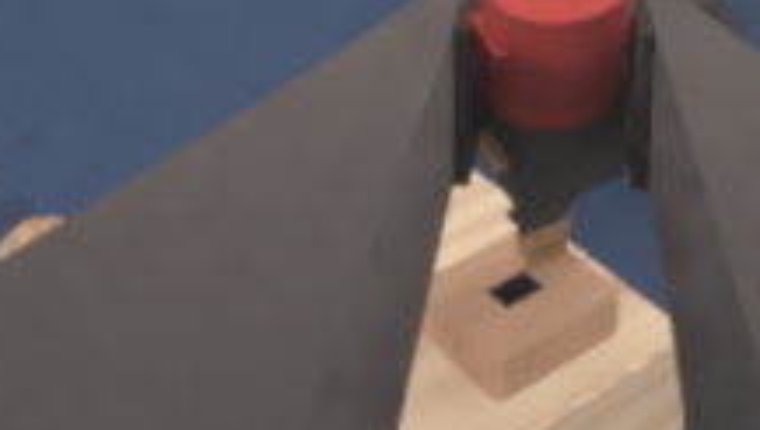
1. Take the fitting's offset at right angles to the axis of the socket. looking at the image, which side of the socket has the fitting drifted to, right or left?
right
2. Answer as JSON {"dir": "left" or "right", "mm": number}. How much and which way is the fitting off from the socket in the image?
{"dir": "right", "mm": 3.1}
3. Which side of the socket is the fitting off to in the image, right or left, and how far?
Right, 3.1 mm
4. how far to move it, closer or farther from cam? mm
closer, 4.5 mm
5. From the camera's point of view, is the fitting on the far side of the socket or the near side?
The far side
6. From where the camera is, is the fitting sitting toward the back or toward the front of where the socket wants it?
back
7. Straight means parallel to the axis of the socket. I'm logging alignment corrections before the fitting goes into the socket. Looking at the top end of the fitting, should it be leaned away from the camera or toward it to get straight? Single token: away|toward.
away
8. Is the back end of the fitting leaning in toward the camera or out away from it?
toward
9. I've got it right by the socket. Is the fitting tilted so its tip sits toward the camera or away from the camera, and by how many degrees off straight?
Tip away from the camera, 20°
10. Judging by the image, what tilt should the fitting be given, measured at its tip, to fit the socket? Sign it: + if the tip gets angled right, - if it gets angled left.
2°
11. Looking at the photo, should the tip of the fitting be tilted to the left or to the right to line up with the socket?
To the right.
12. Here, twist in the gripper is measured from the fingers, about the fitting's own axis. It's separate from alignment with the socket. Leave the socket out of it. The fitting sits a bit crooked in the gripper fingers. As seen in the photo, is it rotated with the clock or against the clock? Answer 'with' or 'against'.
against
